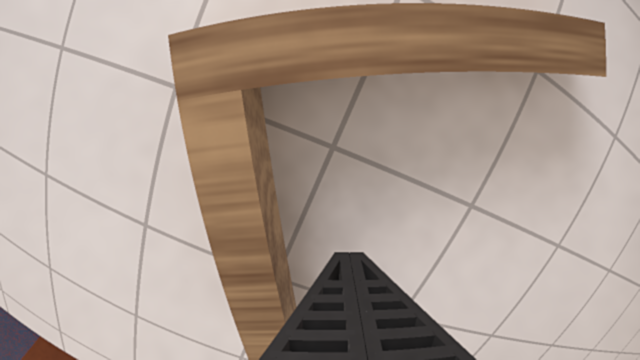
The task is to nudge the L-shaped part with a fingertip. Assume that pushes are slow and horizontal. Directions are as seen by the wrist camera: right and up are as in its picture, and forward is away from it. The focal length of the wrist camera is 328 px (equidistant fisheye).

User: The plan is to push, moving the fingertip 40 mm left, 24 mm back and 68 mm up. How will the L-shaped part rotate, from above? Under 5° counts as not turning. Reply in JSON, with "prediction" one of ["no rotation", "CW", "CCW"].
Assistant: {"prediction": "CW"}

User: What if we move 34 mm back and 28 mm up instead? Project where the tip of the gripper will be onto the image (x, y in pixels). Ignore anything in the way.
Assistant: [361, 183]
